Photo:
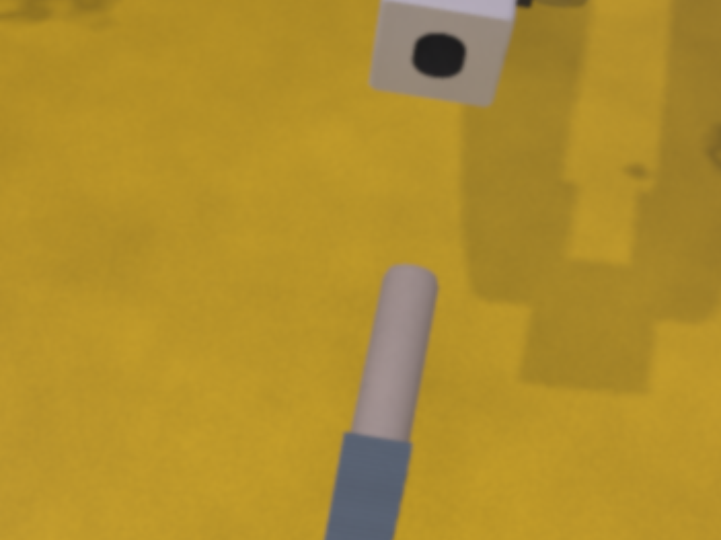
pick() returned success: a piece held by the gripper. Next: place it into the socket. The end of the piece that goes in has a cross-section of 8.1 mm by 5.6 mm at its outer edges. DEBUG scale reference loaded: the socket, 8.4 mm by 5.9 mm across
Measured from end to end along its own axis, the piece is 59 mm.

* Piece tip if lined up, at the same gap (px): [411, 280]
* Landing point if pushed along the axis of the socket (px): [439, 55]
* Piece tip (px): [411, 280]
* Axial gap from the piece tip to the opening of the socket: 29 mm
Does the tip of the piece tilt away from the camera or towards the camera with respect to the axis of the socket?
Towards
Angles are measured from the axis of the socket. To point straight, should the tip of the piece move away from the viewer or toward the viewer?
away
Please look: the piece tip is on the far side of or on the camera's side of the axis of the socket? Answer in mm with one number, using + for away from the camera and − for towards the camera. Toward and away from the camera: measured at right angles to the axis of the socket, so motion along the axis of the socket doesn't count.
0
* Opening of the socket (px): [439, 55]
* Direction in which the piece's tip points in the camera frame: [0.12, -0.85, 0.51]
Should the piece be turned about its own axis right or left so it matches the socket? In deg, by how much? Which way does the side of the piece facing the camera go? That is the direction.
Right, 2.5°
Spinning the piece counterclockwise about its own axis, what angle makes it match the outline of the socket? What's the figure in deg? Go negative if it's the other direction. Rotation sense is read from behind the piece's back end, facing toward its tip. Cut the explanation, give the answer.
-2.5
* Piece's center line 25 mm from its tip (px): [363, 520]
